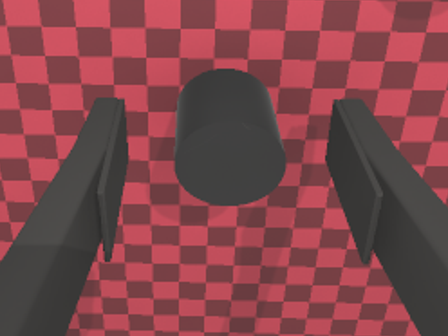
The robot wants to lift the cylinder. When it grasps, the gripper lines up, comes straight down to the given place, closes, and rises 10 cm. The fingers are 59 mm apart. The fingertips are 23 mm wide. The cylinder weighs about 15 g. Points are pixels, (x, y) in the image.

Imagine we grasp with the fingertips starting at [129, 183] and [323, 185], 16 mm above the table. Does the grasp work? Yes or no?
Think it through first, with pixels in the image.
Way in: clear.
The fingers overlap it by 6 mm from their tips.
Width at the pads: 29 mm
Once gripped, the pads press on it about 15° from head-on.
Weight: about 15 g
Center of mass: [226, 134], 10 mm horizontally from the middle of where it's gripped
The pads can hold that.
Answer: Yes
